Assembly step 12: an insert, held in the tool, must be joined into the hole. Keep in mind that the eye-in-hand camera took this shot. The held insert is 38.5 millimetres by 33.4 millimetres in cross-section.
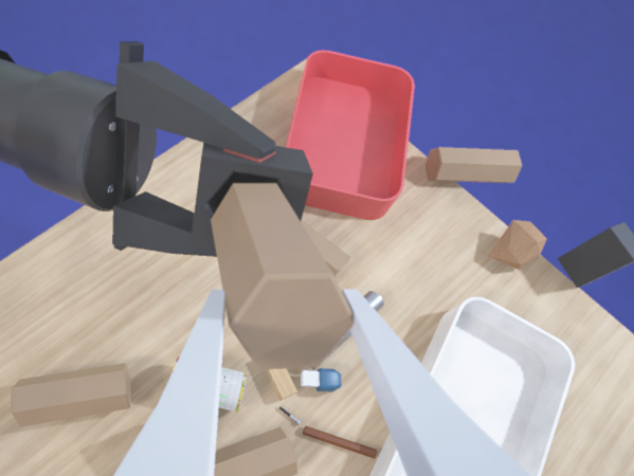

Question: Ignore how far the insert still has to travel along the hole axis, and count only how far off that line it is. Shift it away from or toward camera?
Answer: Toward
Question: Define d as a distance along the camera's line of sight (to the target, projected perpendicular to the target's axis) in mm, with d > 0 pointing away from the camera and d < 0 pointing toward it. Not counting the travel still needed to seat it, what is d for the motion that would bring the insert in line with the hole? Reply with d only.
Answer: -1
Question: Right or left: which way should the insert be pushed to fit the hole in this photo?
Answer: It should be pushed to the left.
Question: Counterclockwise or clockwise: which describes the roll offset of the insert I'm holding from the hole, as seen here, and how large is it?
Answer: Counterclockwise, 7°.
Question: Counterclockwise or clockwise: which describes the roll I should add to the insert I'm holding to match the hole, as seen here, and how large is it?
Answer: Clockwise, 7°.
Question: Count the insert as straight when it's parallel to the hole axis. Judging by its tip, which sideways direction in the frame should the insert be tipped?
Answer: Right
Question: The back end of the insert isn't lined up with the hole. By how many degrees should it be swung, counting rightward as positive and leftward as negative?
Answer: -6°
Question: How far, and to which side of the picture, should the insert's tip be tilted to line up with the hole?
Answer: 6° to the right
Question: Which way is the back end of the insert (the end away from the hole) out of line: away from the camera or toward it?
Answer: Toward it
